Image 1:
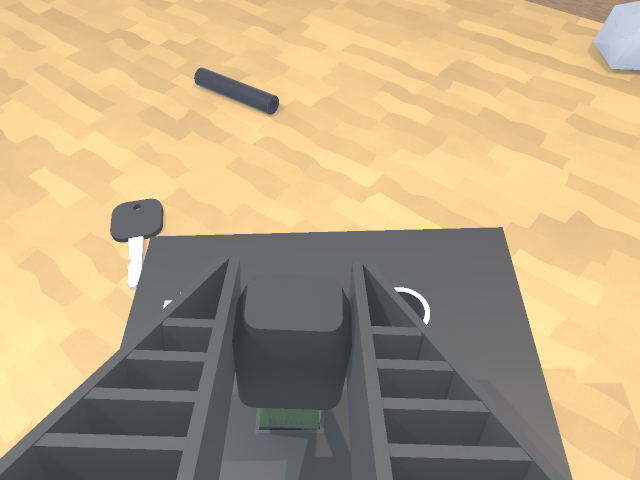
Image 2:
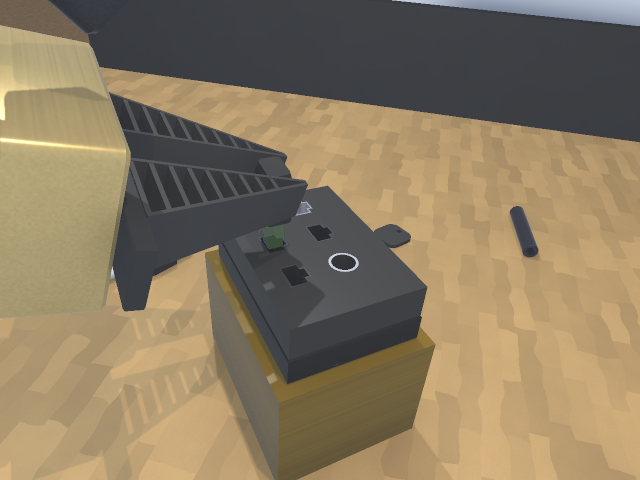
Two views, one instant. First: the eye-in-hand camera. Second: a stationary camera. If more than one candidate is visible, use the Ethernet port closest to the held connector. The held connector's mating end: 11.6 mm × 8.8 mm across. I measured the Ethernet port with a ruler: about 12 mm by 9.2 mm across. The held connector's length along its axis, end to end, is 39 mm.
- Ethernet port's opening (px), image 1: (290, 412)
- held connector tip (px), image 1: (289, 411)
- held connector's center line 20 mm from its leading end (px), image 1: (291, 363)
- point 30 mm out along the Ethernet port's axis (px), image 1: (272, 335)
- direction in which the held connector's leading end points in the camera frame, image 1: [-0.06, 0.64, 0.76]
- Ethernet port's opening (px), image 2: (272, 243)
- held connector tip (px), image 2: (270, 239)
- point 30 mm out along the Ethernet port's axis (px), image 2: (272, 184)
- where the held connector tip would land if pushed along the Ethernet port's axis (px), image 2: (270, 244)
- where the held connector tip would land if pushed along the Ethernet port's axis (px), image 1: (290, 416)

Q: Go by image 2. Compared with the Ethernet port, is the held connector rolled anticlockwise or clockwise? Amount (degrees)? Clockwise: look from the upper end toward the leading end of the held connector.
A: 0.0 degrees

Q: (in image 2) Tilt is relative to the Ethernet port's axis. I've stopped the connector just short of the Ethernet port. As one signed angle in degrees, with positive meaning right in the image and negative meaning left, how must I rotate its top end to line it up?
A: -2.1°

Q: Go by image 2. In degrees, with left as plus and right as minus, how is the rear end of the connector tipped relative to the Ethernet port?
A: -2.1°

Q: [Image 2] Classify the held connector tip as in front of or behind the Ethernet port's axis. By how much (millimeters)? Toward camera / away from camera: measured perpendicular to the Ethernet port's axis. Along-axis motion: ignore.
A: 0 mm

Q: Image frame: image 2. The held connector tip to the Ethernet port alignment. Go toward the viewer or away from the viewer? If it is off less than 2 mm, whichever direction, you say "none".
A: none

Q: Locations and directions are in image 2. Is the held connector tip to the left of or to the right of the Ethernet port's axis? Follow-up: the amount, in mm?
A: 1 mm left

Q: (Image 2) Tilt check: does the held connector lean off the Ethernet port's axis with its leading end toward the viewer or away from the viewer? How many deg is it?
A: 6.1 degrees away

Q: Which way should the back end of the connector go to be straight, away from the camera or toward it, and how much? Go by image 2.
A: Away from the camera, 6.1 degrees.

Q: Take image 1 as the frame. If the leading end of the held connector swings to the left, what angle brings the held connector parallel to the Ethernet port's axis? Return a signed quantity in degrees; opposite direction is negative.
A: -6.1

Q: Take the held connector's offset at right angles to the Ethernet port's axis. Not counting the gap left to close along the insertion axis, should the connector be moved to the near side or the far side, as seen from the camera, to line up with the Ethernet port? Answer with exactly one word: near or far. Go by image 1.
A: far

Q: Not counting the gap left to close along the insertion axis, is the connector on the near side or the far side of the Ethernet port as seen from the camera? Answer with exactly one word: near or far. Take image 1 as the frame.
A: near
